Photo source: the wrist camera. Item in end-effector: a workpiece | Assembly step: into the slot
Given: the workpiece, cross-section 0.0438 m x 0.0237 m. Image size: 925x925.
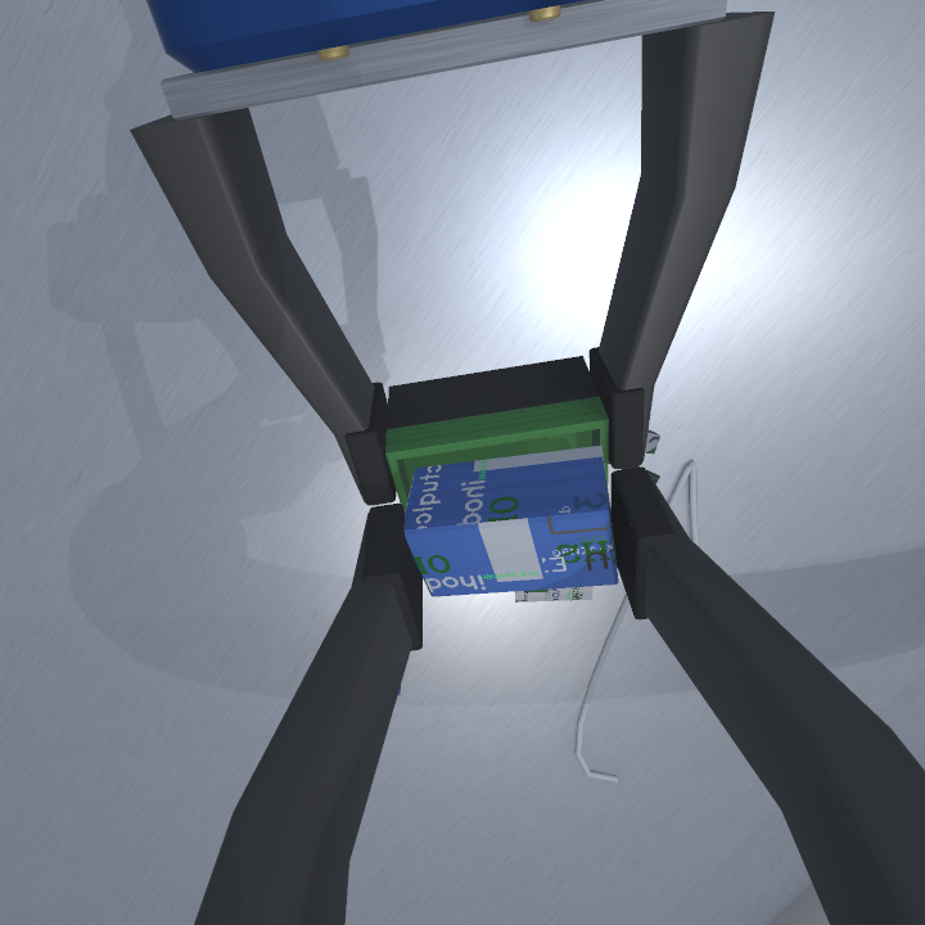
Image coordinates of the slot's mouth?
x=503, y=488

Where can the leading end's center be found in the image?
x=515, y=491

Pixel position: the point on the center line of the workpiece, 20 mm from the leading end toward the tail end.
x=511, y=555

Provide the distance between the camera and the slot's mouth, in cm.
15.8 cm

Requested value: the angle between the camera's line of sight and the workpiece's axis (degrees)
45°

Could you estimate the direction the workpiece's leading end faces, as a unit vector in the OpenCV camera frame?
[0.11, -0.67, 0.74]

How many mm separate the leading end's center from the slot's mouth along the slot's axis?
7 mm

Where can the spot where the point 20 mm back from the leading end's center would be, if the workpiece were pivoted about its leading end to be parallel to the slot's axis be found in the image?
x=526, y=553

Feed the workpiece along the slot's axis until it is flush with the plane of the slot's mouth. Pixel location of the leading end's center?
x=512, y=473

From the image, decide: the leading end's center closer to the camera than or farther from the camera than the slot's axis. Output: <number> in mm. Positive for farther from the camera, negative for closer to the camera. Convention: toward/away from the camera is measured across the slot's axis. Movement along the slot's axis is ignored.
-5

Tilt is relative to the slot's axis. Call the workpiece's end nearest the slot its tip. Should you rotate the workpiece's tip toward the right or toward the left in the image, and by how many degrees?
Toward the left, 10°

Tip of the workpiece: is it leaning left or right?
Right.

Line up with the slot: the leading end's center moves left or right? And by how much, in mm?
Left, 3 mm

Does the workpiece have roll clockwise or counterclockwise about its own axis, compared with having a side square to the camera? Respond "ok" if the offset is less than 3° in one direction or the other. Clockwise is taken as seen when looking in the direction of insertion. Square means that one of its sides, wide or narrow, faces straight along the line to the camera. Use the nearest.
Counterclockwise

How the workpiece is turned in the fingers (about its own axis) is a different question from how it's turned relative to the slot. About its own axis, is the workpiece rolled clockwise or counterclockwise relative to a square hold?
Counterclockwise

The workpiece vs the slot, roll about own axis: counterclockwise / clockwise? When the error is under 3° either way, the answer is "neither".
Counterclockwise

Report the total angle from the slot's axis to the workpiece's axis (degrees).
10°
